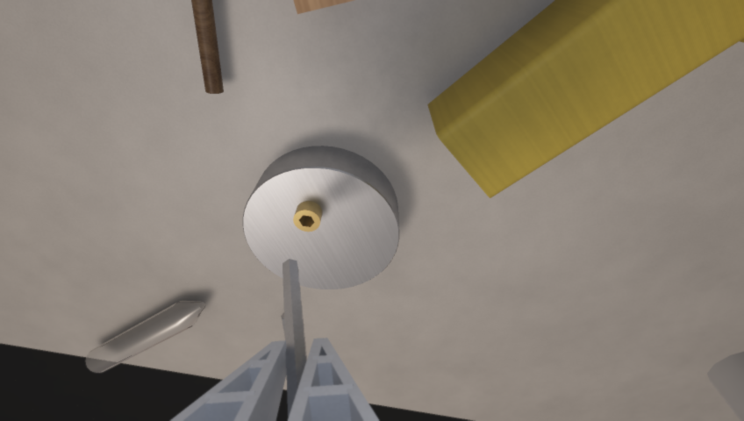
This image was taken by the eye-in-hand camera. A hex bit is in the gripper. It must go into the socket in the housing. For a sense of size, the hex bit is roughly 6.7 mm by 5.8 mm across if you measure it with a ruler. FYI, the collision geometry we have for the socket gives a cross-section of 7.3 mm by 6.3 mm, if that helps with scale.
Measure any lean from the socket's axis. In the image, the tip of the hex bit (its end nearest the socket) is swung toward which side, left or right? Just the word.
left
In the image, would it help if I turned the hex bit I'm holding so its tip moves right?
Yes
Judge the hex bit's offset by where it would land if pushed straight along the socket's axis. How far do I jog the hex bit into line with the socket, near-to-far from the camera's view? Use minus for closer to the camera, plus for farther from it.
-3 mm
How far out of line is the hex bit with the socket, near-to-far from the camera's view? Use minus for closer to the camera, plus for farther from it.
+3 mm
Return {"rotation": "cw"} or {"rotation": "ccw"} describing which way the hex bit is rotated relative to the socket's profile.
{"rotation": "cw"}
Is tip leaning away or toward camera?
away
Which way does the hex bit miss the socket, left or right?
left
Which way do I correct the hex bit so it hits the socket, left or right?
right
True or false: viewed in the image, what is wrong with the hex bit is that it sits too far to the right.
False
